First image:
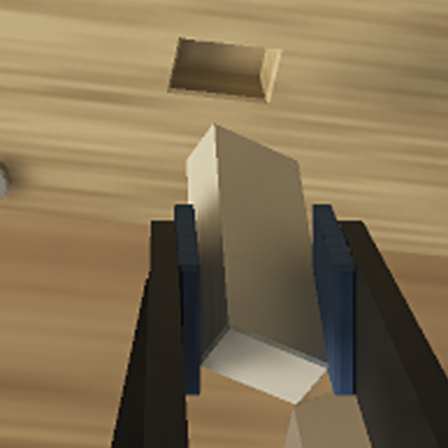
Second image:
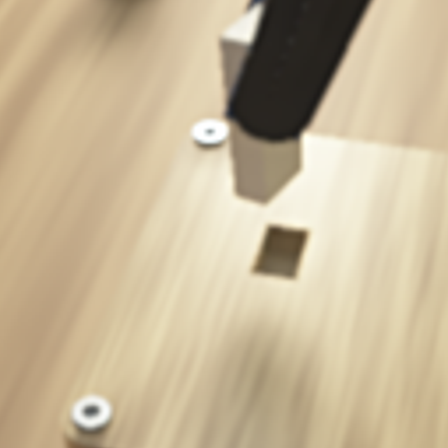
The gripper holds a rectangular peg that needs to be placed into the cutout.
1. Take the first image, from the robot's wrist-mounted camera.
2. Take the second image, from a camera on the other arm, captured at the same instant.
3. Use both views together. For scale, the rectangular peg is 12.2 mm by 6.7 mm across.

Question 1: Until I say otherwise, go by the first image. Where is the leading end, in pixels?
(242, 158)
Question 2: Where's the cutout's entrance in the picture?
(224, 71)
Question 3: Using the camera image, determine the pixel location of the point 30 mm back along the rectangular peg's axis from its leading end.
(263, 367)
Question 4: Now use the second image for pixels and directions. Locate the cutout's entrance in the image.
(281, 251)
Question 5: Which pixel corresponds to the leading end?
(269, 184)
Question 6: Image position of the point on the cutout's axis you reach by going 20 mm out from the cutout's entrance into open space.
(285, 162)
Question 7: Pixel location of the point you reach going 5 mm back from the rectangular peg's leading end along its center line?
(267, 160)
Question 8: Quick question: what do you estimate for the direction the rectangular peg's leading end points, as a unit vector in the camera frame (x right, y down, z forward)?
[0.13, 0.69, 0.72]
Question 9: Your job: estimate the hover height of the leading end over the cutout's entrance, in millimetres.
15 mm
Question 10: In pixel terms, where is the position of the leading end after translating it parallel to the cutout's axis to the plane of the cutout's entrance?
(267, 251)
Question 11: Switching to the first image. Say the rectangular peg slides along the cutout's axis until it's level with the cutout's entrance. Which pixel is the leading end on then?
(226, 87)
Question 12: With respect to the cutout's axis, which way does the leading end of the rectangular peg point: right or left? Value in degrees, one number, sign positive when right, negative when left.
+5
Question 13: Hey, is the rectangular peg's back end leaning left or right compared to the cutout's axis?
left
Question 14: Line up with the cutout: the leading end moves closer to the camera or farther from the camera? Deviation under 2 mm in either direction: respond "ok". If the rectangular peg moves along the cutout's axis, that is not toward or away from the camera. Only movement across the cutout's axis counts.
closer
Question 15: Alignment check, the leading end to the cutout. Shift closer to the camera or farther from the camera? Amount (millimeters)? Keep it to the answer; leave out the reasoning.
closer, 3 mm
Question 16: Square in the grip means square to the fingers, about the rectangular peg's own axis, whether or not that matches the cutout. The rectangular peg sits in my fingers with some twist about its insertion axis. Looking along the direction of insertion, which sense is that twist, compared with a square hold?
Clockwise
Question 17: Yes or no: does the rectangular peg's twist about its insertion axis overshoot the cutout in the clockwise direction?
Yes
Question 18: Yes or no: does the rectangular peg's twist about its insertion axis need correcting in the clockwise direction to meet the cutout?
No
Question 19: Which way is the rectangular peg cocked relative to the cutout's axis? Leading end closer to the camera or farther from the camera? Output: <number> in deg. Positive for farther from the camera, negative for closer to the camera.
-4
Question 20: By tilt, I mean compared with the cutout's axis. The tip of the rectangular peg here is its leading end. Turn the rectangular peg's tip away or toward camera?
away
